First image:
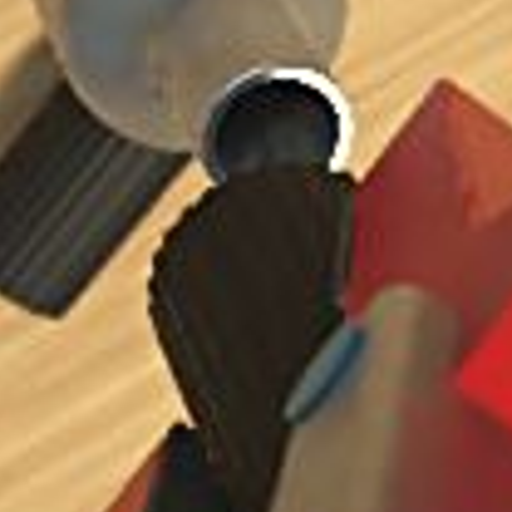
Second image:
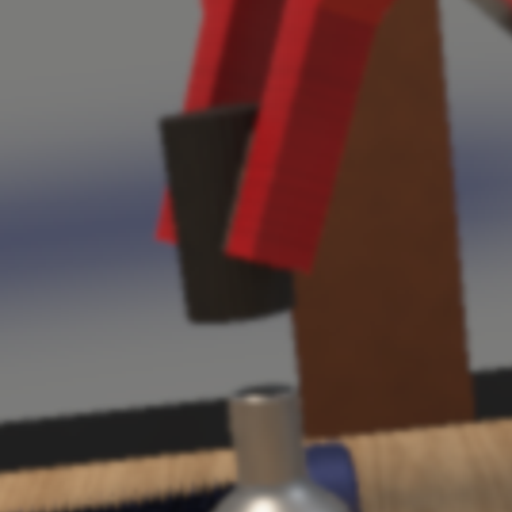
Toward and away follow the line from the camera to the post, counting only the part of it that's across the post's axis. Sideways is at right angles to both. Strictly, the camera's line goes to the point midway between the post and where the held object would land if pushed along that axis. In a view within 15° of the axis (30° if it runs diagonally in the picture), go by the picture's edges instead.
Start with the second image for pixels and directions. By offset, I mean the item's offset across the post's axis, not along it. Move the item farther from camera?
No
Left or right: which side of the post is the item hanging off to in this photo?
left
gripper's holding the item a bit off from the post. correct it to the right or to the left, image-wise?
to the right
